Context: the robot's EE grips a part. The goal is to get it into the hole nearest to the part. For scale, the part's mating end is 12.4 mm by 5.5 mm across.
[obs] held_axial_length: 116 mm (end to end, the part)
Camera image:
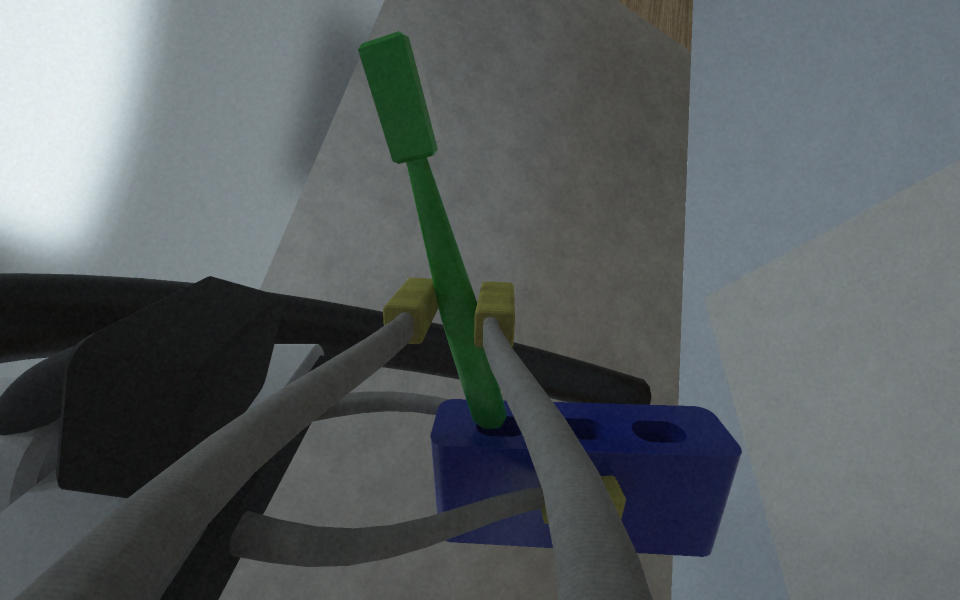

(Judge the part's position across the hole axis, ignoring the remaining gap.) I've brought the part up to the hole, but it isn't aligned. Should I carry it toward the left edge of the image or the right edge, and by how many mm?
The right edge, 3 mm
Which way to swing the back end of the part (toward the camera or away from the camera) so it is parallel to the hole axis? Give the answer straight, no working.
away
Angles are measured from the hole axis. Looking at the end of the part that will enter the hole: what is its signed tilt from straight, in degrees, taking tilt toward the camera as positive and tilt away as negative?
-5°
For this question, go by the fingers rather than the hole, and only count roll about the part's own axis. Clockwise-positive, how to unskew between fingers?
-6°
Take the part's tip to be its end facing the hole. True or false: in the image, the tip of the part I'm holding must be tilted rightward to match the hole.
False
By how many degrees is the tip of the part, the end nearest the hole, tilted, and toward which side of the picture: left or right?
12° to the right
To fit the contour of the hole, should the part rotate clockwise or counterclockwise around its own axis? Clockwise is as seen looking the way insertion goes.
counterclockwise
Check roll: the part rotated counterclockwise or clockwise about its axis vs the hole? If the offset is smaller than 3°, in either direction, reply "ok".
clockwise
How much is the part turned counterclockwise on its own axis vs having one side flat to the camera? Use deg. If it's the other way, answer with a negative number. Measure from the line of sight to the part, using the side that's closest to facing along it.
-20
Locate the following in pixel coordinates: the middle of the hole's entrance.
(500, 425)
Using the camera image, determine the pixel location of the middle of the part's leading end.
(491, 424)
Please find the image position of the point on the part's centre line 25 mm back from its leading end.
(475, 368)
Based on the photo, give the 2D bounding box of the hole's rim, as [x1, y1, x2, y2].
[476, 415, 525, 436]
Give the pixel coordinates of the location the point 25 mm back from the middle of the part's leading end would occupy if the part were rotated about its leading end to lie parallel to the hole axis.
(491, 363)
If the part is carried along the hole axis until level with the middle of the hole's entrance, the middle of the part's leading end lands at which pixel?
(491, 426)
